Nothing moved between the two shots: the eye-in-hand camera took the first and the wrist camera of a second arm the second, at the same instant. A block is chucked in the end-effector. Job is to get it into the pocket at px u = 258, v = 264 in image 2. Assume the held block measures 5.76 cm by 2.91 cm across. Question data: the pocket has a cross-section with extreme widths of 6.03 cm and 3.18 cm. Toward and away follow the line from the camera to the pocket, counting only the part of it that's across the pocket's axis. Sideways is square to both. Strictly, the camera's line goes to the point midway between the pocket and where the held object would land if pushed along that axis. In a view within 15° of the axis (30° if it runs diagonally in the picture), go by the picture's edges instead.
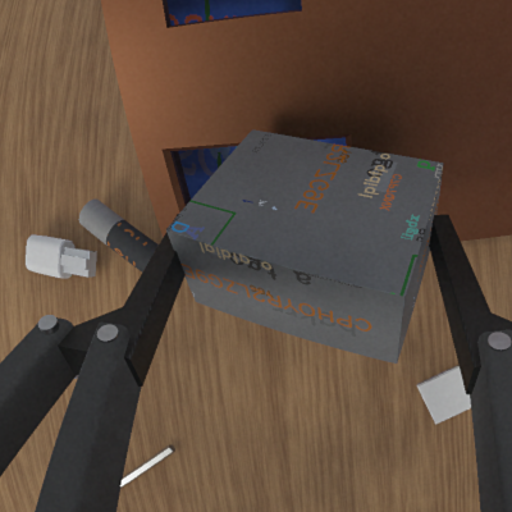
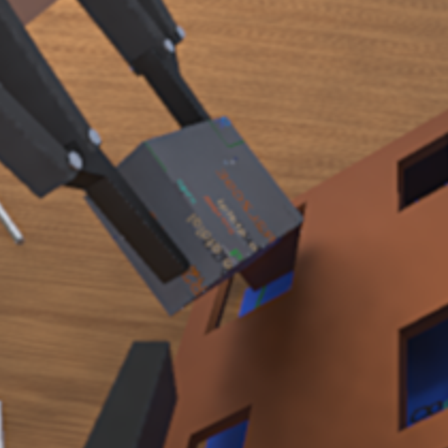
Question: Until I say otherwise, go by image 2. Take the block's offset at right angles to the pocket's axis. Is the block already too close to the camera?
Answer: Yes
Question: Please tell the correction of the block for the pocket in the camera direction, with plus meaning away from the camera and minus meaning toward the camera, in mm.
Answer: +29.4 mm
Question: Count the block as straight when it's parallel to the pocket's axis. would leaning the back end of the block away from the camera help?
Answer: no
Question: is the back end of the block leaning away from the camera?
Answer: yes
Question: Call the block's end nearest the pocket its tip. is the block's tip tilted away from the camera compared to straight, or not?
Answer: no
